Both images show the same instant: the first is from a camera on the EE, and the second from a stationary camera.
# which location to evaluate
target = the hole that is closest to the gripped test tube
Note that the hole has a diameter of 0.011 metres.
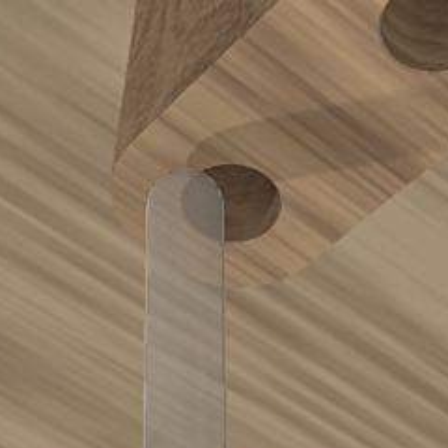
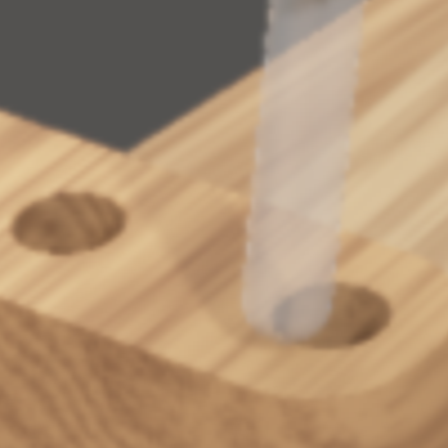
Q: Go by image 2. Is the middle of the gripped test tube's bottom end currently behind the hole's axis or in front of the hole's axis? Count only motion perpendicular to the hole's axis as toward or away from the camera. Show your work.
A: Image 2: leading end at (283, 336), hole at (332, 313)
Image 1: leading end at (185, 178), hole at (231, 205)
Let g be the gap along the axis, d the offset away from image 2's camera, and s the offset to the right in image 2
s ≈ -4.6 mm
In image 2 it looks -1.7 mm out along the axis: 0.83 g + 0.56 d = -1.7
In image 1 it looks -5.1 mm across the axis (right is positive): 1.0 d + 0.02 s = -5.1
Solving: g = 1.3 mm, d = -5.0 mm
Final answer: In front

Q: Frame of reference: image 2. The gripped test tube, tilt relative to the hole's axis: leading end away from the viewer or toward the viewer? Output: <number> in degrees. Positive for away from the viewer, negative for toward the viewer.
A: -4

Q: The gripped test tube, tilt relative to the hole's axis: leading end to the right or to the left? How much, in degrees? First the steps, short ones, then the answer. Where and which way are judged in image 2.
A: Leading end at (283, 336)
30 mm back along its center line: (313, 42)
If it were straight, that would be at (257, 54)
The difference has a component of 56.6 px to the right
At about 11.45 px/mm, that's 56.6 / 11.45 = 4.9 mm
Its rear end leans asin(4.9 / 30) = 9° that way, so its leading end points to the left
Final answer: Left, 9 degrees

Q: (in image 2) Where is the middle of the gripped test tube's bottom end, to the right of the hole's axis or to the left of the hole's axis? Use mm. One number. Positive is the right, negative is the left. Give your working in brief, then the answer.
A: Leading end at (283, 336), hole at (332, 313)
Gap along the axis ≈ 1.4 mm
Pushed straight in, it lands at (284, 348)
Its miss has a component of 50.5 px to the left
Scale that way ≈ 10.94 px/mm
Offset = 50.5 / 10.94 = 4.6 mm
Final answer: -4.6

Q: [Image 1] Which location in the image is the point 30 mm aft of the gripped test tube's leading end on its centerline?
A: (185, 413)

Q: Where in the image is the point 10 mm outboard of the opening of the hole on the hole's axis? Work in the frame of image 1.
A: (226, 267)

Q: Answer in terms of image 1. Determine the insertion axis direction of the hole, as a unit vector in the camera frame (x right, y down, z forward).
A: [0.06, -0.77, 0.64]

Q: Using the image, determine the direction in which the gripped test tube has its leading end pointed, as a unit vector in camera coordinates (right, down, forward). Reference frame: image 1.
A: [0.00, -0.86, 0.50]

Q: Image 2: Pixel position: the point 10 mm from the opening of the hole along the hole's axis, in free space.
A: (324, 222)

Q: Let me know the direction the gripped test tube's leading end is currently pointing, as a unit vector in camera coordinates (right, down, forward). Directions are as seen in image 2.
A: [-0.13, 0.84, 0.53]

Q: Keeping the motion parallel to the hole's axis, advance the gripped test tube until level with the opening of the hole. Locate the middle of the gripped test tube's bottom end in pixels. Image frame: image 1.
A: (186, 169)
